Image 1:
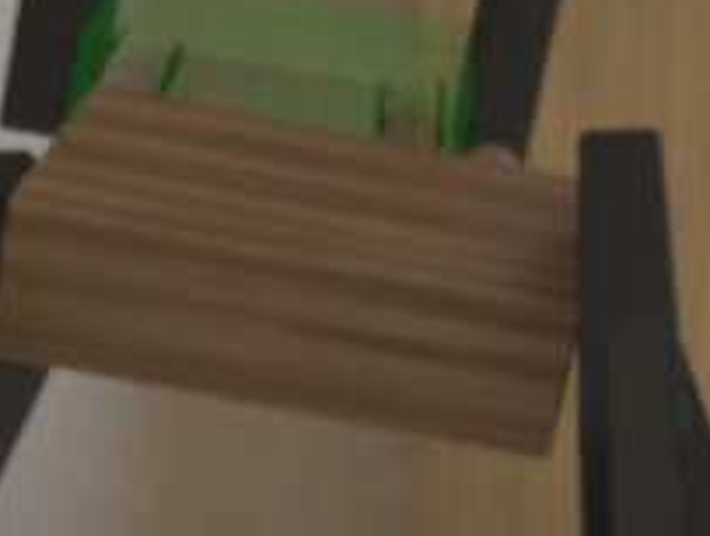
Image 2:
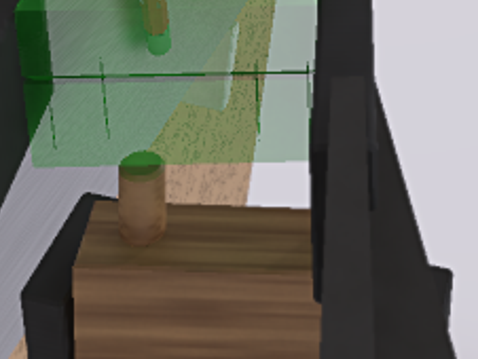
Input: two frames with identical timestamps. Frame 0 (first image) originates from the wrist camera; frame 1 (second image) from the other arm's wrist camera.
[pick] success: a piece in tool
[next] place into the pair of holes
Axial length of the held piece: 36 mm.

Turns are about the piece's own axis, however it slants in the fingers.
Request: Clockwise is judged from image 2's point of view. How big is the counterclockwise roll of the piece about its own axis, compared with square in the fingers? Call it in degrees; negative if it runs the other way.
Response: 14
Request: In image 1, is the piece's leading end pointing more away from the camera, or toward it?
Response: Away
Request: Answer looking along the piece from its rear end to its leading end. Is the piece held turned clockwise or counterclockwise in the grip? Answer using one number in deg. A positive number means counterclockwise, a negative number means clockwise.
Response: -14
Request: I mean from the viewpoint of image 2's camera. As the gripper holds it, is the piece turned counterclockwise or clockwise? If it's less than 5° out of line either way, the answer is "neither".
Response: Counterclockwise
